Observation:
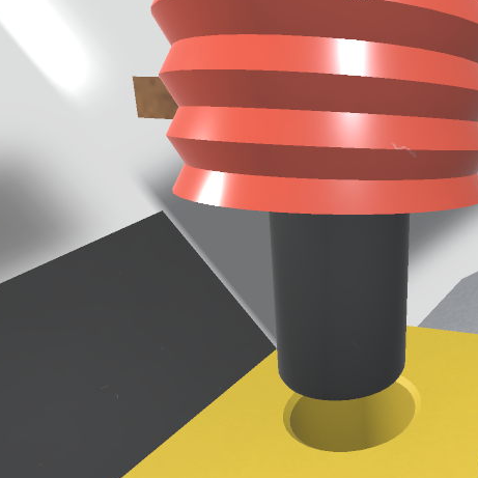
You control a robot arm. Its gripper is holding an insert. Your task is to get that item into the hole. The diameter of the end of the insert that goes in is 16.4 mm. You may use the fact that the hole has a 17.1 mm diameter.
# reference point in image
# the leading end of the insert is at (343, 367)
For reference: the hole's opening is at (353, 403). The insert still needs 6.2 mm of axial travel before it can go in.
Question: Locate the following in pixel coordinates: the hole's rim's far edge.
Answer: (350, 371)
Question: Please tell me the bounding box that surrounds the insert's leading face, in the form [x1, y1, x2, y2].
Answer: [282, 341, 401, 400]
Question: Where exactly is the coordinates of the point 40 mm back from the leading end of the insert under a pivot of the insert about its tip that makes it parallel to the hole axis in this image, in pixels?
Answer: (317, 31)
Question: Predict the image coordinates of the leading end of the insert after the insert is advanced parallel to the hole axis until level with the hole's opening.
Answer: (346, 406)
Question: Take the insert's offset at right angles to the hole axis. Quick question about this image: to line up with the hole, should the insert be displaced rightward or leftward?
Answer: It should be displaced rightward.
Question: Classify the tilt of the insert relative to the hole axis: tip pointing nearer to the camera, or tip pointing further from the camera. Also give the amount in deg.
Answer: nearer, 1 deg
